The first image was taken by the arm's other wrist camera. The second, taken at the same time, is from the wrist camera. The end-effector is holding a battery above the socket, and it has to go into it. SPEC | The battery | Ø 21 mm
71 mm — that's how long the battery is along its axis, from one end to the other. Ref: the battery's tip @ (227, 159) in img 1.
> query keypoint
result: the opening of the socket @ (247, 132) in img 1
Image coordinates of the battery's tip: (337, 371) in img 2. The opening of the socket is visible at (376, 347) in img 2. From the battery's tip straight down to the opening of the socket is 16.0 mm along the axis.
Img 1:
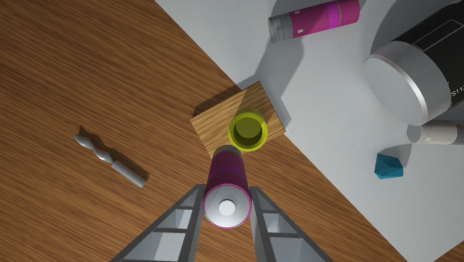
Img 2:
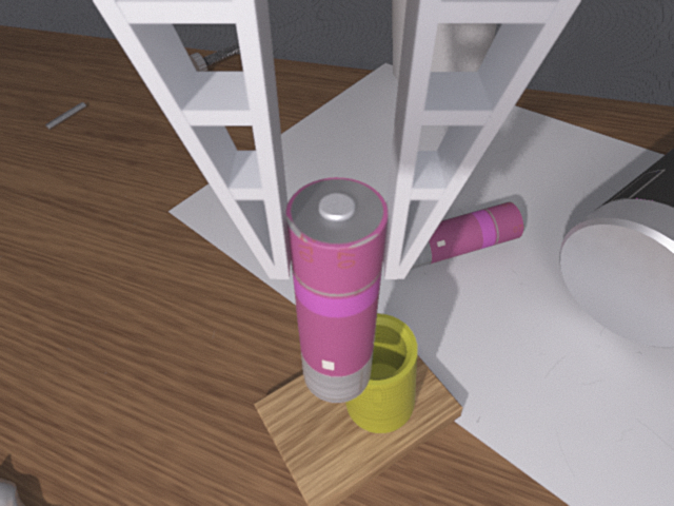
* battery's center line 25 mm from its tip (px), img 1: (227, 171)
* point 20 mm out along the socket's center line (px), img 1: (247, 137)
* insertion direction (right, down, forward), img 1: [0.08, -0.17, 0.98]
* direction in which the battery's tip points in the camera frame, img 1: [-0.02, -0.18, 0.98]
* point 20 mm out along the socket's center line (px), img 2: (374, 316)
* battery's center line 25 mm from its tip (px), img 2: (337, 328)
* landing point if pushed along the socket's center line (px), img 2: (341, 393)
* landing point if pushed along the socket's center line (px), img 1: (229, 153)
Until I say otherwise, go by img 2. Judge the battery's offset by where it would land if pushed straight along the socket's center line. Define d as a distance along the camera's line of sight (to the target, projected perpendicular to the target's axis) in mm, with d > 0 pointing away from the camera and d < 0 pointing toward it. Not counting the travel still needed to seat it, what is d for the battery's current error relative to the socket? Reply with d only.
-16.0
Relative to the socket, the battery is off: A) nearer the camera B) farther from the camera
A
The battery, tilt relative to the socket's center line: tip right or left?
left
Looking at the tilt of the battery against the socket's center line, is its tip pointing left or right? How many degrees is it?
6° left
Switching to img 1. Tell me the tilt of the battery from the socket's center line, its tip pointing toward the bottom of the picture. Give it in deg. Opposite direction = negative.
-1
